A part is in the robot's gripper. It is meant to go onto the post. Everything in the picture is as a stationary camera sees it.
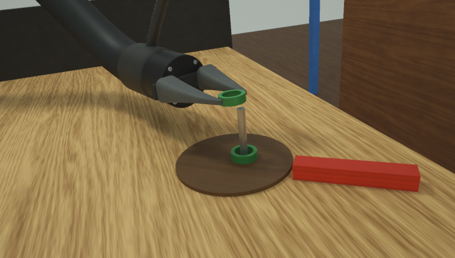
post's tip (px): x=240, y=108
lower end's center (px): x=232, y=102
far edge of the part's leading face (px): x=232, y=98
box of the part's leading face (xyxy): [218, 97, 246, 106]
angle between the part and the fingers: 86°
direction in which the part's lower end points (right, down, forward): [0.14, 0.92, 0.37]
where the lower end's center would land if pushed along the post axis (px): x=233, y=107
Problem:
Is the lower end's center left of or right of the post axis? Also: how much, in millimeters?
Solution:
7.5 mm left
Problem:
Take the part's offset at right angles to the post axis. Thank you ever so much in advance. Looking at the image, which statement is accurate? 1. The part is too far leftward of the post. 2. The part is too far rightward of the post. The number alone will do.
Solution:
1
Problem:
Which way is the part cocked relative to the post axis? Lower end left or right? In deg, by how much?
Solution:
3° right
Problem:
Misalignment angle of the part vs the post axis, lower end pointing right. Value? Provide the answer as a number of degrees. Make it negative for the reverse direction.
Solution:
3
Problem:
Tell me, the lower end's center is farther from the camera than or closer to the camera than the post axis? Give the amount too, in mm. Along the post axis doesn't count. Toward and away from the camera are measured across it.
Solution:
Can't tell exactly from this view: somewhere between 3.0 mm closer and 8.0 mm farther. A closer look or another angle would help.
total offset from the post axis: 8.2 mm
